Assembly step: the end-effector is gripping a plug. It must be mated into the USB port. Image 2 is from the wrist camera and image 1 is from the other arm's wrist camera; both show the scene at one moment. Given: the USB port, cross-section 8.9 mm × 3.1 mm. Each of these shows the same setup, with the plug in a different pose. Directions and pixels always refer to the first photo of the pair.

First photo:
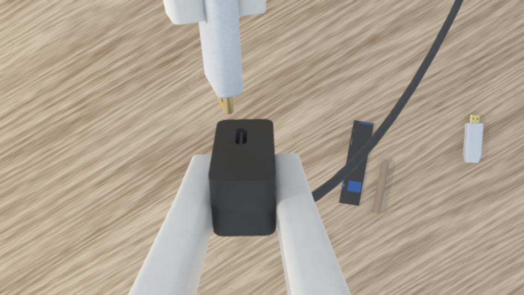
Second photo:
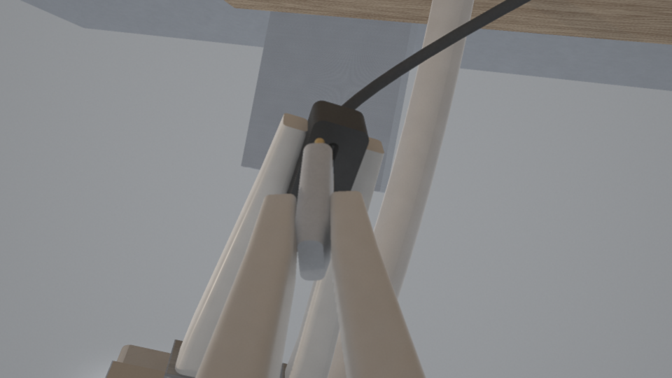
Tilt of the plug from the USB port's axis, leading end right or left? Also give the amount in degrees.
right, 1 degree
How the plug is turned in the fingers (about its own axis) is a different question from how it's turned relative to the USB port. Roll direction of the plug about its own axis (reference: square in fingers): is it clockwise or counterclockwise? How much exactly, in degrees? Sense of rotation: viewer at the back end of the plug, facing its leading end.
0 degrees
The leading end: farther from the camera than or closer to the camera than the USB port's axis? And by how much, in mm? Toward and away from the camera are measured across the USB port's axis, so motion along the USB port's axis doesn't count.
farther, 4.1 mm
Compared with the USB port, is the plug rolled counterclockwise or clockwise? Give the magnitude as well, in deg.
counterclockwise, 20 degrees
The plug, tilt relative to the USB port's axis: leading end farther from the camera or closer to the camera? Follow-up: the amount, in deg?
farther, 10 degrees
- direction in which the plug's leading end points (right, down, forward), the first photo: [0.03, 0.76, 0.65]

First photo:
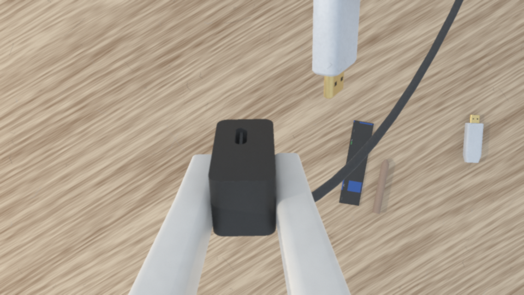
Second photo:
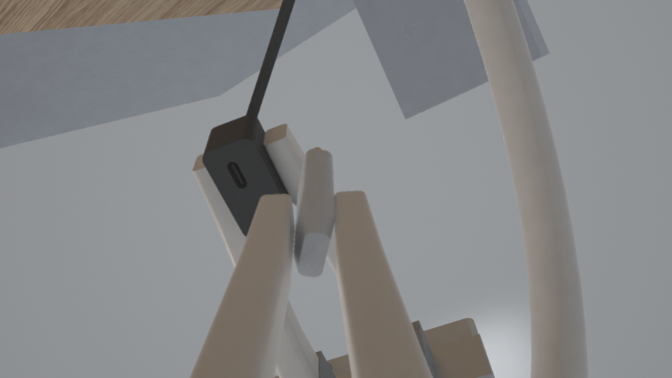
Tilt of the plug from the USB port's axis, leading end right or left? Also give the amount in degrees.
right, 1 degree
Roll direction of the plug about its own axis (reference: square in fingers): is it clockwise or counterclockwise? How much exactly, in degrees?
clockwise, 14 degrees
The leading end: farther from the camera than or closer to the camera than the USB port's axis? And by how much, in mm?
farther, 2.8 mm
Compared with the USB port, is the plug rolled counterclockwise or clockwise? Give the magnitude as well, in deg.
clockwise, 32 degrees
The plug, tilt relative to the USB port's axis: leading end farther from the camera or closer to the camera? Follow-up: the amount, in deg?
closer, 1 degree
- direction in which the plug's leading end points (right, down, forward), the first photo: [0.04, 0.87, 0.49]

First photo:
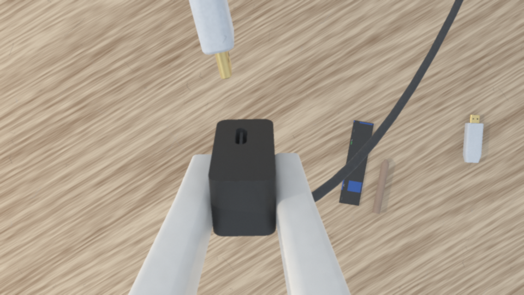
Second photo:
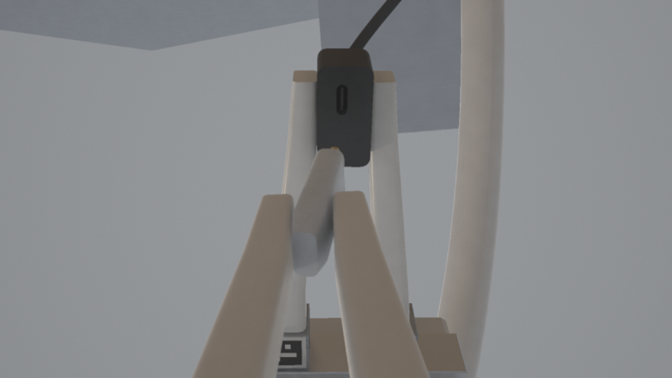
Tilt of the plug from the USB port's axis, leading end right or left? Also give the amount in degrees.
right, 10 degrees
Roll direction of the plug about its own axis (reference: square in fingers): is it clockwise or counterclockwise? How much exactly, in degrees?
0 degrees
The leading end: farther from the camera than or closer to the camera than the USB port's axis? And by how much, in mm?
closer, 8.0 mm
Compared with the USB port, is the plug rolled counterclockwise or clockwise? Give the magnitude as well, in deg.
counterclockwise, 3 degrees
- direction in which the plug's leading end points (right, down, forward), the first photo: [0.19, 0.84, 0.50]

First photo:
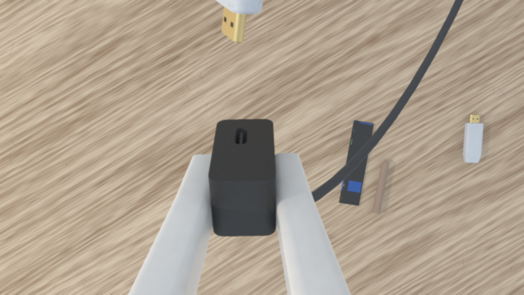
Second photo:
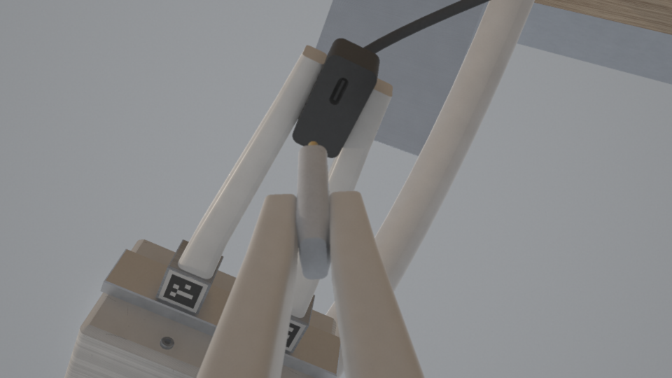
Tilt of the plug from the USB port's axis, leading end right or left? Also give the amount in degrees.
left, 9 degrees
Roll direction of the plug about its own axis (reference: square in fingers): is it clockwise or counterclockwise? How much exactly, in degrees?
0 degrees
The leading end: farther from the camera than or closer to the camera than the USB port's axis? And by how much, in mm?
closer, 6.8 mm
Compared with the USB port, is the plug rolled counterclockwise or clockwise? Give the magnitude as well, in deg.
counterclockwise, 27 degrees
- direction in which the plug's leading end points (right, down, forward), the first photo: [-0.13, 0.86, 0.50]

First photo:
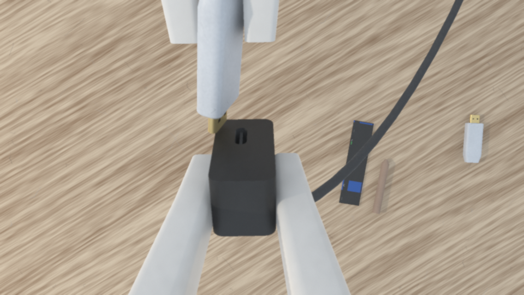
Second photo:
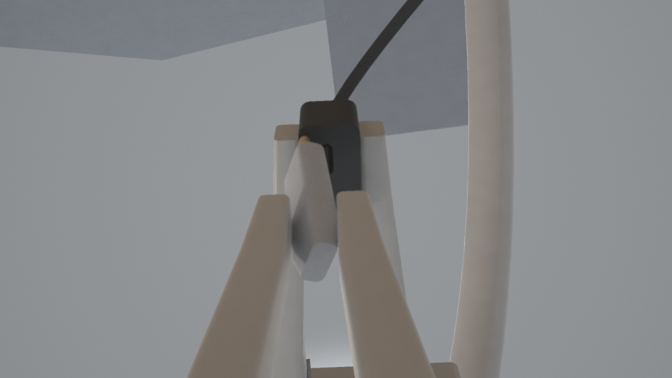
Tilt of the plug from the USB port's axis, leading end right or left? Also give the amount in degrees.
left, 5 degrees
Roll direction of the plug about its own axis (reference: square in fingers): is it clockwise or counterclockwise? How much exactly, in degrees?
clockwise, 22 degrees
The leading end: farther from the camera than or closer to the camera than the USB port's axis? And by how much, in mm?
farther, 4.4 mm
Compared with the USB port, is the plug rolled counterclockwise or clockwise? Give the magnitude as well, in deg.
clockwise, 21 degrees
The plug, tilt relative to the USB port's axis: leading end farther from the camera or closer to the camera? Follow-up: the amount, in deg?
farther, 9 degrees
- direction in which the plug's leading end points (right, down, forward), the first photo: [-0.09, 0.78, 0.62]
